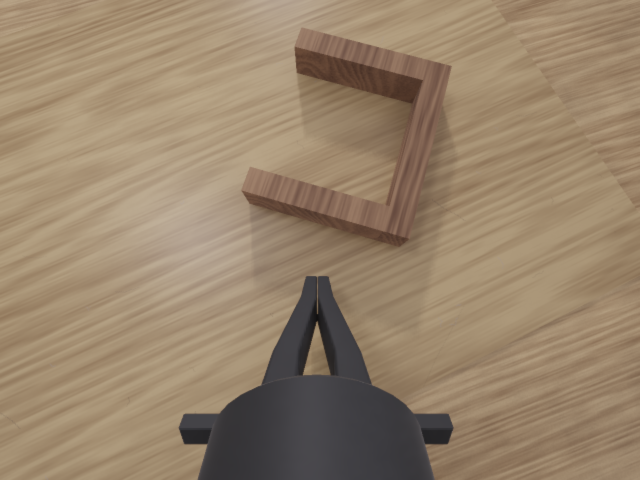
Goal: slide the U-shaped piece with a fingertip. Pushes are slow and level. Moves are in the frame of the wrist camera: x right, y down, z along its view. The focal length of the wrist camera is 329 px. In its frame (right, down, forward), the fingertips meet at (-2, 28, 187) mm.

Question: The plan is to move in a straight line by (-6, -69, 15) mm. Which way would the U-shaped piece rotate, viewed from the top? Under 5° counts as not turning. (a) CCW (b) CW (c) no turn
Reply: b
